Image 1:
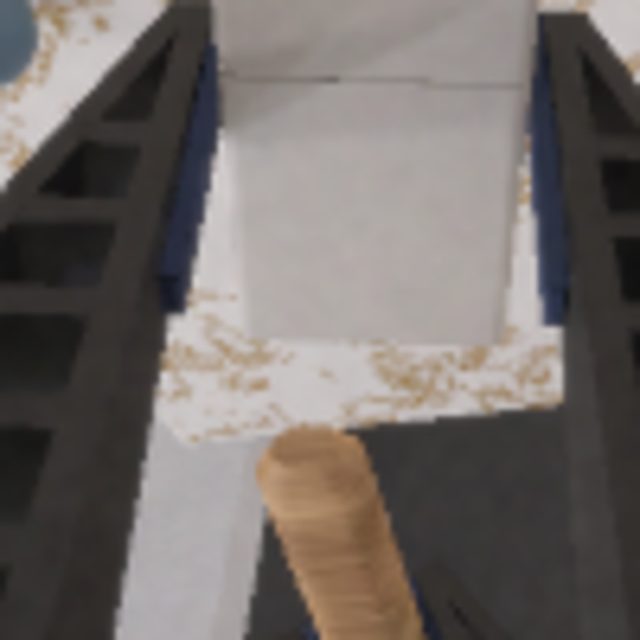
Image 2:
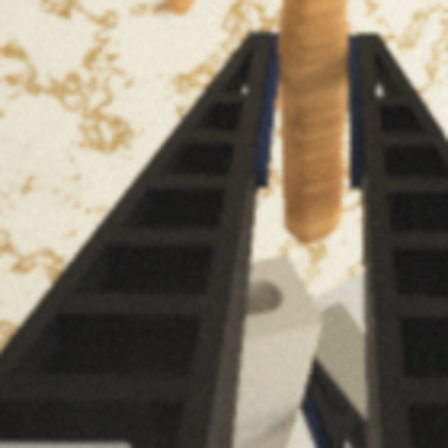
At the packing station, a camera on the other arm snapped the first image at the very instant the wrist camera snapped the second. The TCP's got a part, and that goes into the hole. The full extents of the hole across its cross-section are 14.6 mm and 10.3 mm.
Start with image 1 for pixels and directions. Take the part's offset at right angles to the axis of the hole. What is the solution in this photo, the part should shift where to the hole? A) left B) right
B
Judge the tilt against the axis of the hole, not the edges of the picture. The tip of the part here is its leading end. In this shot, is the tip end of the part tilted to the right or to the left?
It's tilted to the left.
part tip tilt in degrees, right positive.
-11
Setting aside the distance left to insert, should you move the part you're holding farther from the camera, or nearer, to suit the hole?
Farther
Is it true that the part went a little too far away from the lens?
No
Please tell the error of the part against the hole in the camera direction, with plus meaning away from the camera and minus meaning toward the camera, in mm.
-6.6 mm
